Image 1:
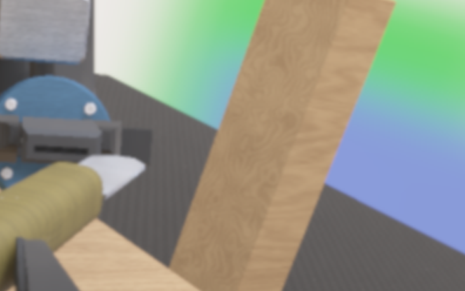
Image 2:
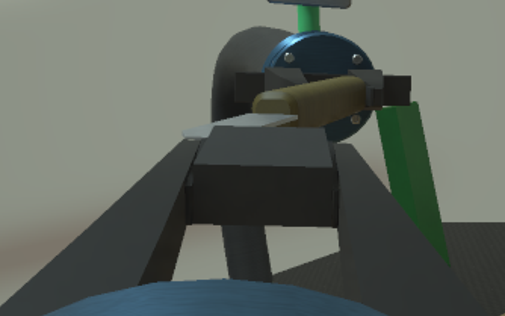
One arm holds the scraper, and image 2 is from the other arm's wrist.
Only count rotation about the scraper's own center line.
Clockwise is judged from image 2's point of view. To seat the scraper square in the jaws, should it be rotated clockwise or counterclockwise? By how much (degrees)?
Clockwise, 2.0°
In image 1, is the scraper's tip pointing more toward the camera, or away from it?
Away
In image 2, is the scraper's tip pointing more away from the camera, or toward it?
Toward
